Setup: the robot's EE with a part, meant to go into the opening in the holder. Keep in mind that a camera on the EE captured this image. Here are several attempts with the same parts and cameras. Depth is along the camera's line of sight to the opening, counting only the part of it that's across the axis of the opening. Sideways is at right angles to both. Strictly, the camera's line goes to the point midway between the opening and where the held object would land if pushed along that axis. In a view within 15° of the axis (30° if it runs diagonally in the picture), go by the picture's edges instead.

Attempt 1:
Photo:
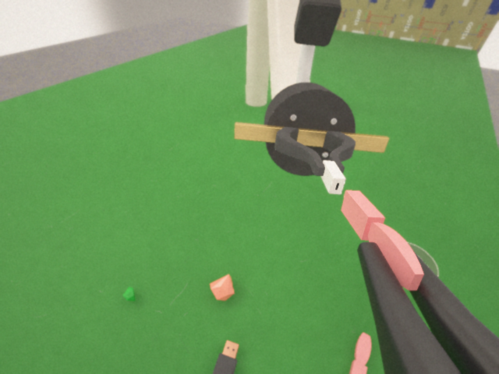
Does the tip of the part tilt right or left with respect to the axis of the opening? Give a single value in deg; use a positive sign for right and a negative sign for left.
-5
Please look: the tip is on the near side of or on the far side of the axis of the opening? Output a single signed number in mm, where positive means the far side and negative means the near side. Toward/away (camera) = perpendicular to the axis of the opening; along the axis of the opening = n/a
-1
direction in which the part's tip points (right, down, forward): [0.00, -0.41, 0.91]

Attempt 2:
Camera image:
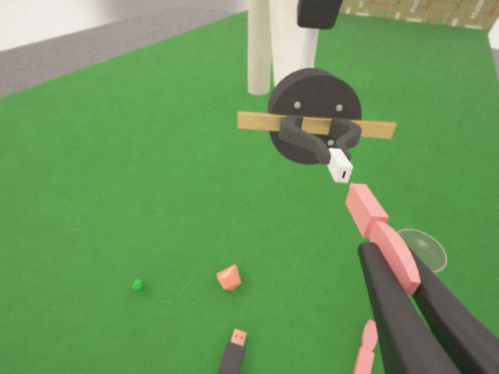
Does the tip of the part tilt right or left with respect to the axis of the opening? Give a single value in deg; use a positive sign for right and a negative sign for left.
0
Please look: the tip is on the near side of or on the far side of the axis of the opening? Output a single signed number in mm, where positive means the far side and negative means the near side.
0
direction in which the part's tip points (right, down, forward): [0.04, -0.52, 0.85]

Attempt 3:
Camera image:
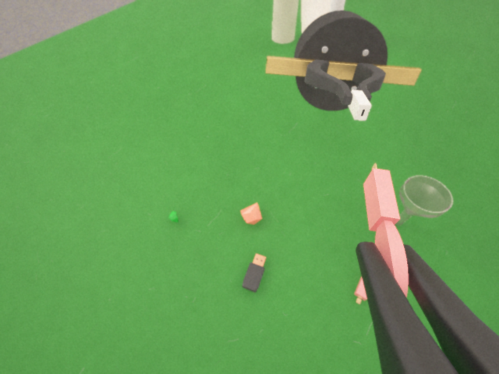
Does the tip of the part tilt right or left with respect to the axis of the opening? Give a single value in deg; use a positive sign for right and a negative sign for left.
10
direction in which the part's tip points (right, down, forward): [0.18, -0.77, 0.61]
